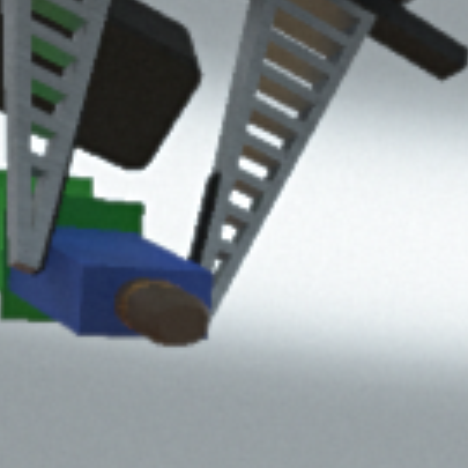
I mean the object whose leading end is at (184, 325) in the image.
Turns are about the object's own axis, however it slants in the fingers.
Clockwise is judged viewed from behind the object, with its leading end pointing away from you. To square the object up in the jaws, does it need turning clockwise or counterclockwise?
Counterclockwise
